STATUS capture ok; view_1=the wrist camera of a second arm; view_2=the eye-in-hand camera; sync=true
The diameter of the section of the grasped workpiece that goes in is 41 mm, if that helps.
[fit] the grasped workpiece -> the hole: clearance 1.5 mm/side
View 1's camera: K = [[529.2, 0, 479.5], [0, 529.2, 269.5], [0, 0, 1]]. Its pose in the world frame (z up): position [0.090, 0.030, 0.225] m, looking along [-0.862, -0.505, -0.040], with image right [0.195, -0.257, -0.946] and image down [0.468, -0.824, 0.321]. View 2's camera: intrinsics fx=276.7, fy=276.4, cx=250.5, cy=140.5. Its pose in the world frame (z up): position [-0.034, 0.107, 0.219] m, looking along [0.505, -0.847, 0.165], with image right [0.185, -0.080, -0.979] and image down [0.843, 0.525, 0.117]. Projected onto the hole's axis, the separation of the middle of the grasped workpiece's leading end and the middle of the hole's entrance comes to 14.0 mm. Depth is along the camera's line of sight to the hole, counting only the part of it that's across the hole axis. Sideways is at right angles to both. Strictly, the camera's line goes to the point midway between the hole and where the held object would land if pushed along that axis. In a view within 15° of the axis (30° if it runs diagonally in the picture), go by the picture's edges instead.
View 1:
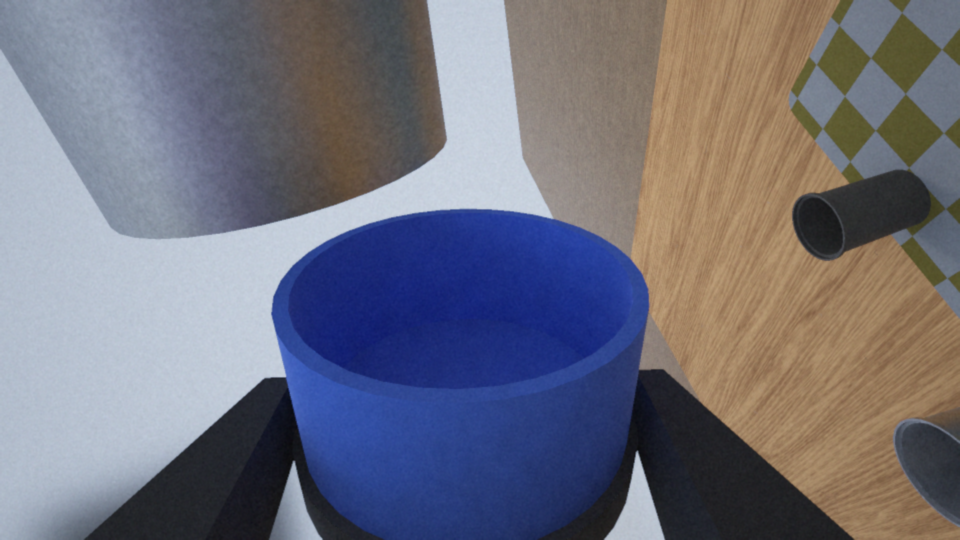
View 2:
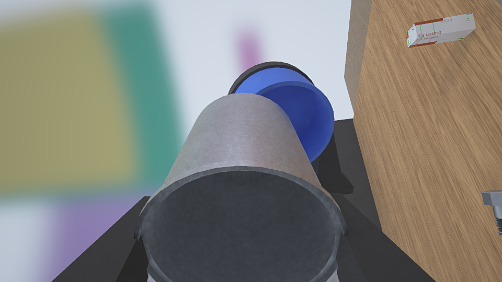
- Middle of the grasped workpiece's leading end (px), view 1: [288, 166]
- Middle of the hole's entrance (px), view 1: [461, 276]
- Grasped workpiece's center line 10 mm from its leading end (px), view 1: [260, 85]
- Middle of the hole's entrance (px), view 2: [285, 131]
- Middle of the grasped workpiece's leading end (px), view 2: [243, 141]
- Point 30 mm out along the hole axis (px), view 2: [307, 167]
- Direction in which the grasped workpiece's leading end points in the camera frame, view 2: [-0.02, -0.48, 0.88]
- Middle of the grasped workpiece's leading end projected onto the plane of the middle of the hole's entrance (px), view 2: [238, 126]
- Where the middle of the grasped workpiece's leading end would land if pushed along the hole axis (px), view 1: [307, 263]

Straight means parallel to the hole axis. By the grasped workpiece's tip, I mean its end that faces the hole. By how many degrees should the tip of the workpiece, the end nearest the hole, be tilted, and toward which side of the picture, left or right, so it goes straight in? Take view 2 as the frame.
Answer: 7.8° to the left

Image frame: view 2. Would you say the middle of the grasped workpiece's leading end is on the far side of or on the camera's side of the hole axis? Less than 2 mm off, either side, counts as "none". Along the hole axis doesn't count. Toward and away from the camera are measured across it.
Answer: Camera's side

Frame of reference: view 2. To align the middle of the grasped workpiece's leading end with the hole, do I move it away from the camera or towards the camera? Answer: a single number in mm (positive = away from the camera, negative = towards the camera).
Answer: 12.5

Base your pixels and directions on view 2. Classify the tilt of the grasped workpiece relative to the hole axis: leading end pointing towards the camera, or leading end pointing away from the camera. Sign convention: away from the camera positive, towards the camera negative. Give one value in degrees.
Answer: 3.6
